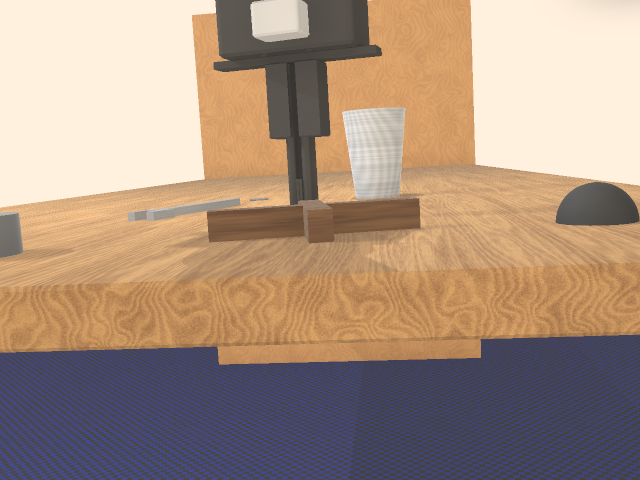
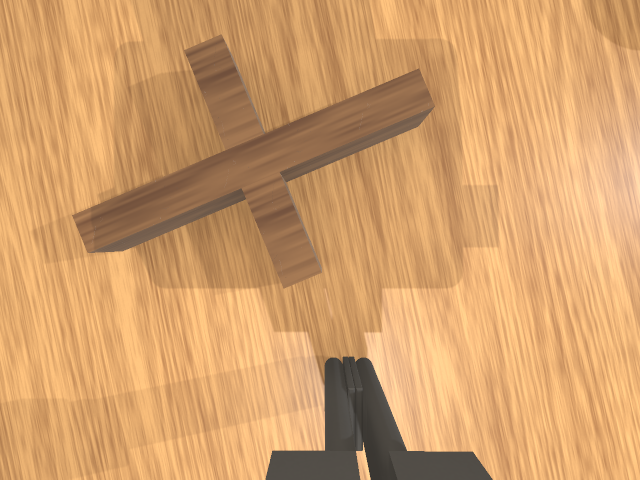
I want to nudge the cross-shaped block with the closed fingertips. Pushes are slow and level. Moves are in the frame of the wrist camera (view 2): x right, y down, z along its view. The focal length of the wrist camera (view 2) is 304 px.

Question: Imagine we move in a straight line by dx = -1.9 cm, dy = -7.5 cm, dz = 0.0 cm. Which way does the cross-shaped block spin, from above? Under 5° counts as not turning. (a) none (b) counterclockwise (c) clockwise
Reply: b
